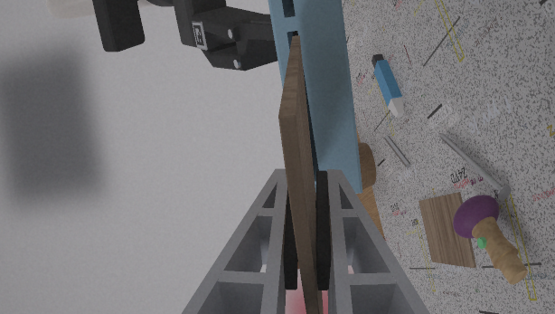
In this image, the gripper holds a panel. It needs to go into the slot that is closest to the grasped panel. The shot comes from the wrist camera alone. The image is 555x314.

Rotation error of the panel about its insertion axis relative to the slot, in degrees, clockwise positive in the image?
+3
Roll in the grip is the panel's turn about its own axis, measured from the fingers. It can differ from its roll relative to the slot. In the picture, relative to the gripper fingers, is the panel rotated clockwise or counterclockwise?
It's rotated counterclockwise.
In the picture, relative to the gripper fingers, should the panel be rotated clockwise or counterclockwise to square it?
It should be rotated clockwise.
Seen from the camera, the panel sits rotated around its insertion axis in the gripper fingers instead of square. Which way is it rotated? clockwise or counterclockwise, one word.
counterclockwise
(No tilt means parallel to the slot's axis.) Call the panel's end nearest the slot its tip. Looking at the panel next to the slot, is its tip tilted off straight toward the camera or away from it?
Its tip is tilted off away from the camera.
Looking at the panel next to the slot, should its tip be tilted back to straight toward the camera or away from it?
Its tip should be tilted back toward the camera.
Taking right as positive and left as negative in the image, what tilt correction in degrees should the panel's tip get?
2°
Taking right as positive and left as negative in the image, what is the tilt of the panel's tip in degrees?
-2°
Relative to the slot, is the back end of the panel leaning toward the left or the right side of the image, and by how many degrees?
Toward the right side, 2 degrees
